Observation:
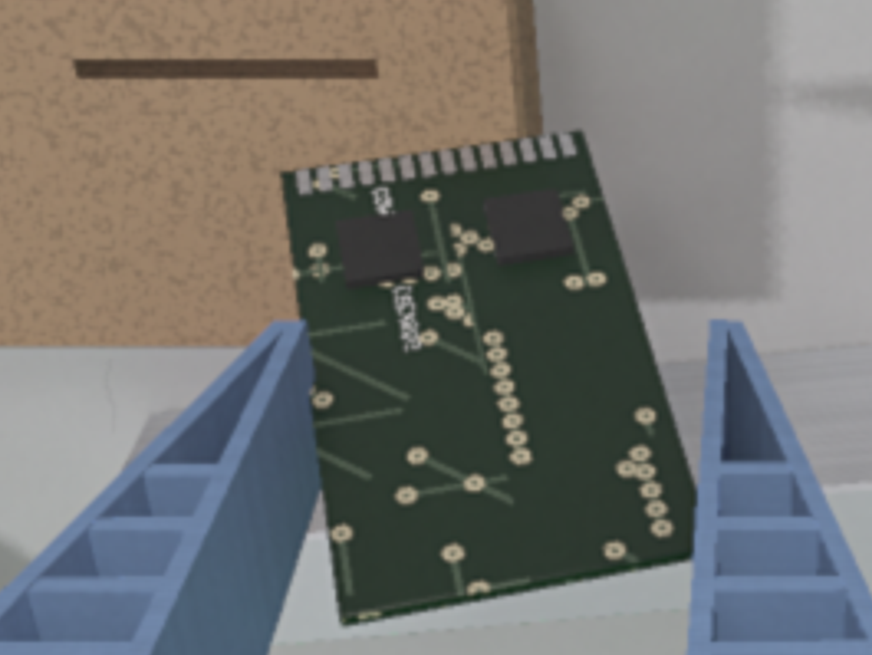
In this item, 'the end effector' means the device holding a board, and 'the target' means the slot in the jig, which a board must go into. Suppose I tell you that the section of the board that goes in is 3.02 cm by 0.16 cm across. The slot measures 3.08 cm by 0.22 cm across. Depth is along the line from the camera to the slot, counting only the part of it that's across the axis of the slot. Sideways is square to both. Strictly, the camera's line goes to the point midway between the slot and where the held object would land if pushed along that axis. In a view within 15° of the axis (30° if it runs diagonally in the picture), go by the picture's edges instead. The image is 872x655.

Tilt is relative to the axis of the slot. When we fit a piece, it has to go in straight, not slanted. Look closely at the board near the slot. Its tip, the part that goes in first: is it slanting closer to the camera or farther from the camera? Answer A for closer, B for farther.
A
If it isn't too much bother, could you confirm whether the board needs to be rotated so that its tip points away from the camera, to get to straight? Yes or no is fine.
Yes
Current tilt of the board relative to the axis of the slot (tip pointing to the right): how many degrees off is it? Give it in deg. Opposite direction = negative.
-20
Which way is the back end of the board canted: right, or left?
It's canted right.
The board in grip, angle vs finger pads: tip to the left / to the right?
left
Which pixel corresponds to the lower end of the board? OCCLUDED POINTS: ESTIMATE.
[434, 155]
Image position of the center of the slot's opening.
[226, 69]
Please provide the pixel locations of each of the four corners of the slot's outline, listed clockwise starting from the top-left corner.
[72, 59], [376, 58], [378, 79], [77, 79]
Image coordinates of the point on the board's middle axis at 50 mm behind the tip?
[517, 526]
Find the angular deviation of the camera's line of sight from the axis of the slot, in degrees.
28°
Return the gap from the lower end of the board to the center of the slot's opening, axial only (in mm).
7.4 mm
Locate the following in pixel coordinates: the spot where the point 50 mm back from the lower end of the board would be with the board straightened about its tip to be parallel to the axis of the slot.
[334, 435]
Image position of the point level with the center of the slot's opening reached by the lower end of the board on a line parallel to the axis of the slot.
[445, 124]
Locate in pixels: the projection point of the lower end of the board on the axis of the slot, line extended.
[207, 98]
